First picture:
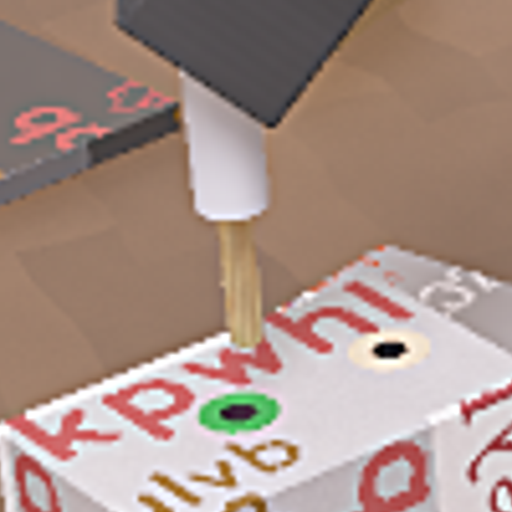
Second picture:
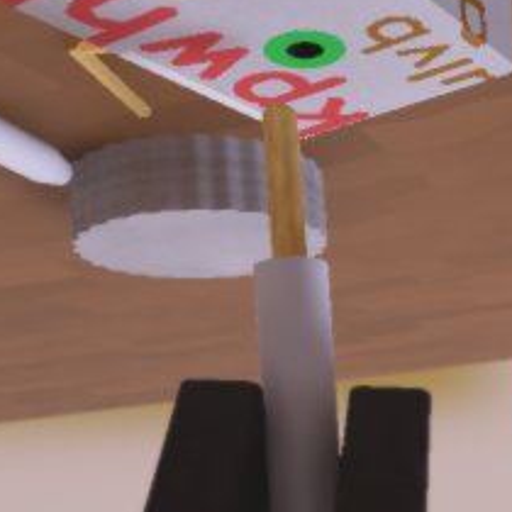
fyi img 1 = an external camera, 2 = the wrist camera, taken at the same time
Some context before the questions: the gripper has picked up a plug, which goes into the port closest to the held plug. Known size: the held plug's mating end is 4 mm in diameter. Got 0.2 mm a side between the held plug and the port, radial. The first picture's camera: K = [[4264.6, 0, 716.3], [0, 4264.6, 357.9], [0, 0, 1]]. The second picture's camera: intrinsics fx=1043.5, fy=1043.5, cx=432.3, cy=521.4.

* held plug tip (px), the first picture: [247, 342]
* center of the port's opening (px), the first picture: [238, 413]
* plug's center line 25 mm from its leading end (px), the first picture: [226, 147]
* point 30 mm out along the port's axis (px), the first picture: [212, 180]
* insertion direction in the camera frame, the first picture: [0.04, 0.87, 0.49]
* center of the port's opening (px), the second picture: [304, 50]
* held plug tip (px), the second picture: [279, 108]
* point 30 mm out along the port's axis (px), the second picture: [323, 308]
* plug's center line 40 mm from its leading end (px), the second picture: [303, 459]
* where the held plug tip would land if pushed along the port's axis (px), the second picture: [274, 44]
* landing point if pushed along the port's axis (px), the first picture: [254, 397]

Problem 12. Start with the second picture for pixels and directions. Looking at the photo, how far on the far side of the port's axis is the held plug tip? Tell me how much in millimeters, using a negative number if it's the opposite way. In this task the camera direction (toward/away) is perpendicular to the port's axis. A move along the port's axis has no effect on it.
-1.6

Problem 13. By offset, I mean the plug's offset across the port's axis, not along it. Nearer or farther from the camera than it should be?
nearer

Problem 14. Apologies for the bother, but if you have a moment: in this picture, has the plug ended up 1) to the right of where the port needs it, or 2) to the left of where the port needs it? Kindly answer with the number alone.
2

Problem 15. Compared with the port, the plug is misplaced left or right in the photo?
Left
